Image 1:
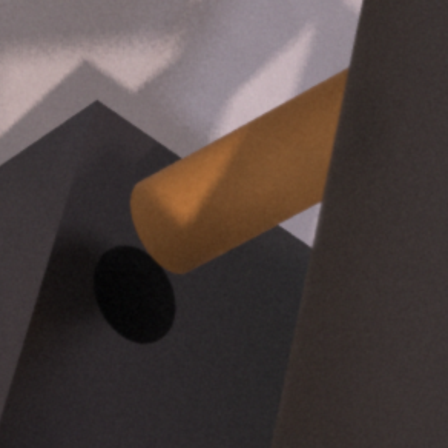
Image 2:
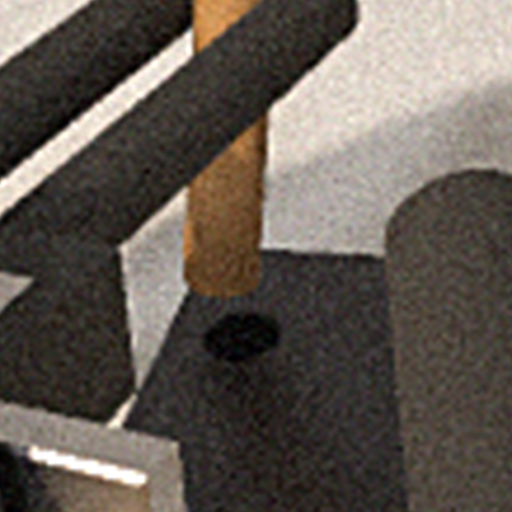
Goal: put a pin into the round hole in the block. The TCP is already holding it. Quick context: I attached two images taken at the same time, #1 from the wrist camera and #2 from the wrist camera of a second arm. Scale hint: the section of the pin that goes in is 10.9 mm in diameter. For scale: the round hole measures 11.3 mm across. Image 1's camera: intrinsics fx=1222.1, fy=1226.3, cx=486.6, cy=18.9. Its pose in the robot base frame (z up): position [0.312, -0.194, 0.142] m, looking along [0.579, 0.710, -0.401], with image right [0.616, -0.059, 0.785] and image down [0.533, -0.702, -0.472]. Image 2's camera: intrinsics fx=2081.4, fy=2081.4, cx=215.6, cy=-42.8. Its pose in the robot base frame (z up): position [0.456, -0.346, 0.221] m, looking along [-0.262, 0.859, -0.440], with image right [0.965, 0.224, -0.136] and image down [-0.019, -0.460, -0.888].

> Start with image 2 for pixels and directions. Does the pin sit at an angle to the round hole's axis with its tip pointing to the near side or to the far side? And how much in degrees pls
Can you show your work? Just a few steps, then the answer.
If it were straight, the pin would be seen about 55° from end-on
It's seen about 60° from end-on
Its tail end leans 60 - 55 = 5° to the far side, so its tip points to the near side
Answer: 5° to the near side
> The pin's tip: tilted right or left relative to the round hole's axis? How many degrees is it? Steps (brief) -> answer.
Tip at (220, 277)
30 mm back along its center line: (231, 83)
If it were straight, that would be at (190, 94)
The difference has a component of 41.9 px right
At about 7.41 px/mm, that's 41.9 / 7.41 = 5.7 mm
Its tail end leans asin(5.7 / 30) = 11° that way, so its tip points left
Answer: 11° left
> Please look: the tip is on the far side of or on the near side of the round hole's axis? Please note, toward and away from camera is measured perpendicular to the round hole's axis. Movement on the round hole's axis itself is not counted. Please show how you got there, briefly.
Image 2: tip at (220, 277), round hole at (242, 336)
Image 1: tip at (164, 226), round hole at (135, 293)
Let g be the gap along the axis, d the offset away from image 2's camera, and s the offset to the right in image 2
s ≈ -1.6 mm
In image 2 it looks 8.5 mm out along the axis: 0.81 g + 0.59 d = 8.5
In image 1 it looks -4.7 mm across the axis (down is positive): -0.87 d + 0.49 s = -4.7
Solving: g = 7.2 mm, d = 4.5 mm
Answer: Far side
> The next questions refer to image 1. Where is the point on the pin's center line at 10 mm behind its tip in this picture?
(240, 185)
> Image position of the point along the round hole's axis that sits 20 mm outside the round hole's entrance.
(266, 218)
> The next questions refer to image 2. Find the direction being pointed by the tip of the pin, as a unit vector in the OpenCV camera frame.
[-0.05, 0.93, 0.36]
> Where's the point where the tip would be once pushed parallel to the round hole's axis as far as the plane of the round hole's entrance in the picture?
(227, 319)
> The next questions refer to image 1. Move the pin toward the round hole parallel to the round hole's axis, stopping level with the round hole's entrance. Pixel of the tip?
(119, 253)
